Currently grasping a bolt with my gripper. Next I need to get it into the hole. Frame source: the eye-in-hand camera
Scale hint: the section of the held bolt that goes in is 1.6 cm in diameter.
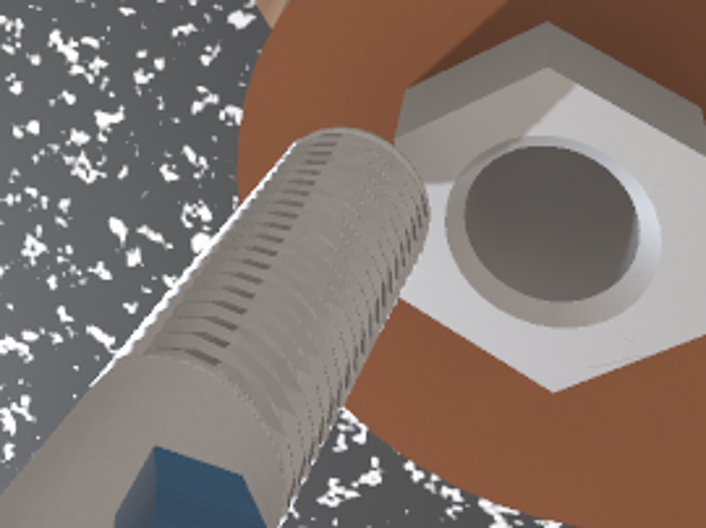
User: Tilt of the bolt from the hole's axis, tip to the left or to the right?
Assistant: Right
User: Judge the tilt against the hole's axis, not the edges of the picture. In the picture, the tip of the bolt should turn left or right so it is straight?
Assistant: left
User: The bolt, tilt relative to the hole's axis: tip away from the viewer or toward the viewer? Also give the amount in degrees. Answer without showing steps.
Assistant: 3° away
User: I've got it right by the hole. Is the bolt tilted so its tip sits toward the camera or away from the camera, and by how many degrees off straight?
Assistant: Tip away from the camera, 3°
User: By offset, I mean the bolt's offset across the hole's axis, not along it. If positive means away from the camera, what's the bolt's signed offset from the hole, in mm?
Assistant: -1.9 mm
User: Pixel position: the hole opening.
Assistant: [550, 232]
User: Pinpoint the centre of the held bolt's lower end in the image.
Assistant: [352, 200]
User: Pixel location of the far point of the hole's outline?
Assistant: [540, 308]
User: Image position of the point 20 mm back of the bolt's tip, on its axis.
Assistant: [297, 283]
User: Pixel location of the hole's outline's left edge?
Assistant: [464, 214]
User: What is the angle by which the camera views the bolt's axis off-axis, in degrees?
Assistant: 26
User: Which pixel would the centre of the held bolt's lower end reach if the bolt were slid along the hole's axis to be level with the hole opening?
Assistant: [359, 175]
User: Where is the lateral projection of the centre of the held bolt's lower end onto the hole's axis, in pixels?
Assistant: [551, 261]
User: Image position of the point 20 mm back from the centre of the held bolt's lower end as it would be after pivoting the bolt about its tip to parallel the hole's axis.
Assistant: [326, 300]
